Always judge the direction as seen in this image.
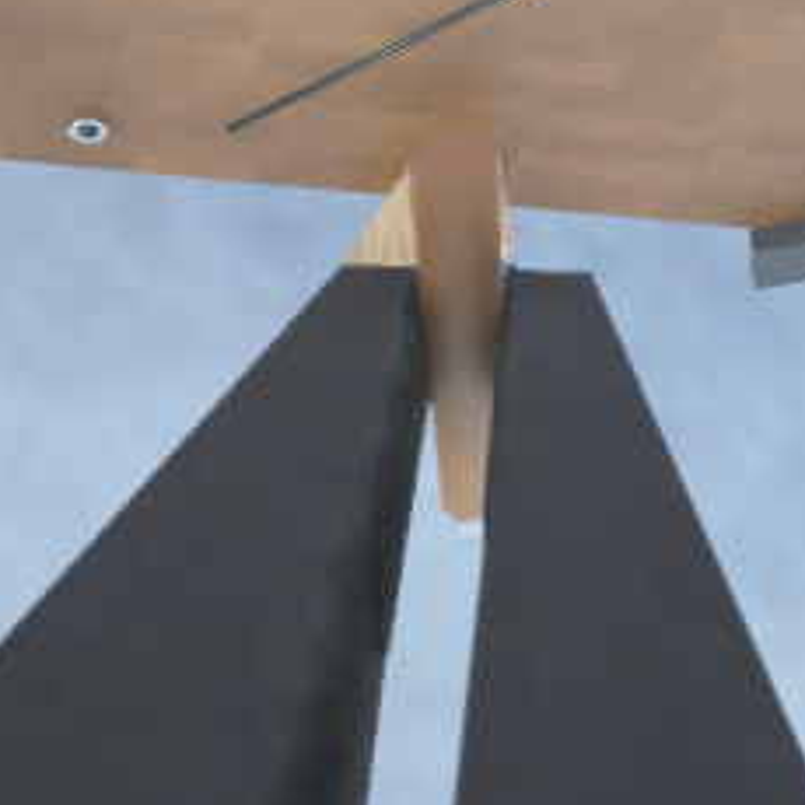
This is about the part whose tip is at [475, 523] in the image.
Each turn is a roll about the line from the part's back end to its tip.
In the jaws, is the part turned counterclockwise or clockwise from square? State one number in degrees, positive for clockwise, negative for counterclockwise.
-10

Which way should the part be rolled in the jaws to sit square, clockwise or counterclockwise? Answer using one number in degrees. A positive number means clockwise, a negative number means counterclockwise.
10

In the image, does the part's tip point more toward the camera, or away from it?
away
